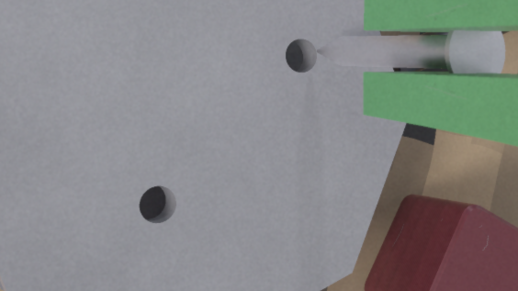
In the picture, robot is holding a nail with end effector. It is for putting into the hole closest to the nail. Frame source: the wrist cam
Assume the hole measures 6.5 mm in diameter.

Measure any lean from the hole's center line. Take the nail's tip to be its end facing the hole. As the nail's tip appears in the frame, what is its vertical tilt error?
Tip tilted up

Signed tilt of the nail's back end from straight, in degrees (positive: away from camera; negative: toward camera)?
+9°

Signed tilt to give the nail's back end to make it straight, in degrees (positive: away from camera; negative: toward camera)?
-9°

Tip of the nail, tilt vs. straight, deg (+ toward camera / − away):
9°

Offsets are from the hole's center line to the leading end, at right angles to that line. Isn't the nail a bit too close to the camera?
No
